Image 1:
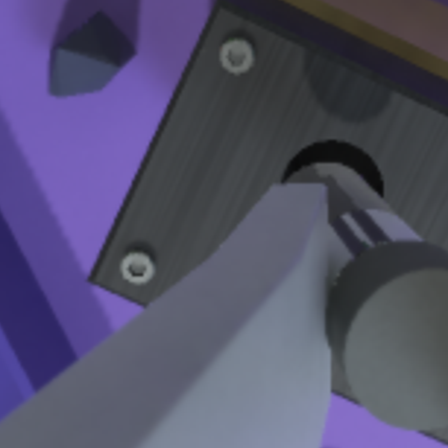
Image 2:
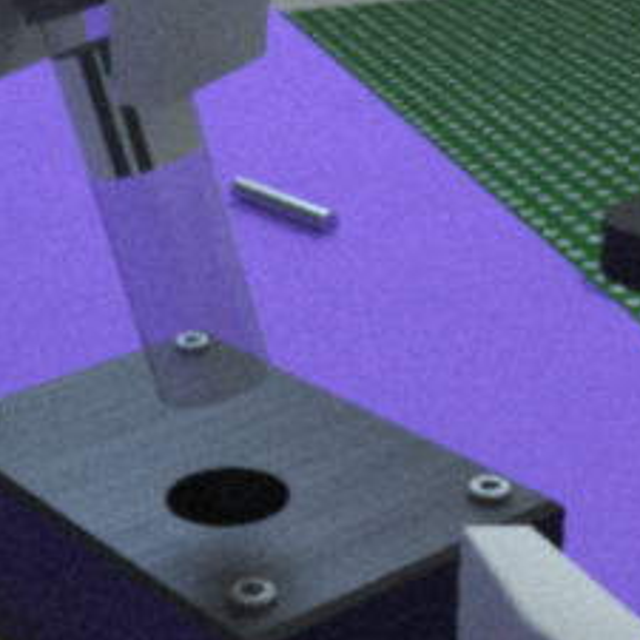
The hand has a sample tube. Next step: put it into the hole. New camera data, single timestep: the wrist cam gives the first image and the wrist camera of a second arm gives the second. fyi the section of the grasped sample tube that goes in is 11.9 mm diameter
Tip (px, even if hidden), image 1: [323, 209]
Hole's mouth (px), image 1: [332, 190]
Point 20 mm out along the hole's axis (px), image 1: [317, 232]
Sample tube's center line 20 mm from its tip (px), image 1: [357, 255]
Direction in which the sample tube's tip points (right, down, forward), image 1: [-0.28, -0.18, 0.94]
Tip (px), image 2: [217, 387]
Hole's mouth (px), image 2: [227, 496]
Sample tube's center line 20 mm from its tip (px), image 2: [159, 200]
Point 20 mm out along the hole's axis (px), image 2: [218, 321]
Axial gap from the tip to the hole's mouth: 13.1 mm
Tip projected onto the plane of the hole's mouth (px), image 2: [223, 499]
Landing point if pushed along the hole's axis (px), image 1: [332, 183]

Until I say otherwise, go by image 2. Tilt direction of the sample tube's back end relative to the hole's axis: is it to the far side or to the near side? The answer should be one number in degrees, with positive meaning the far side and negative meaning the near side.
7

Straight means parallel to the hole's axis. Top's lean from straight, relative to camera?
7° away from the camera.

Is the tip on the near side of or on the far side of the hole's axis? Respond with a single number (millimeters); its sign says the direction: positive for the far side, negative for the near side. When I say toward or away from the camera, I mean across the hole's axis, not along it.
-0.8

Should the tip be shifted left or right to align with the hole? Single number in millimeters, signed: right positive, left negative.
0.5

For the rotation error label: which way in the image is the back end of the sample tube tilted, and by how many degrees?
Left, 14°
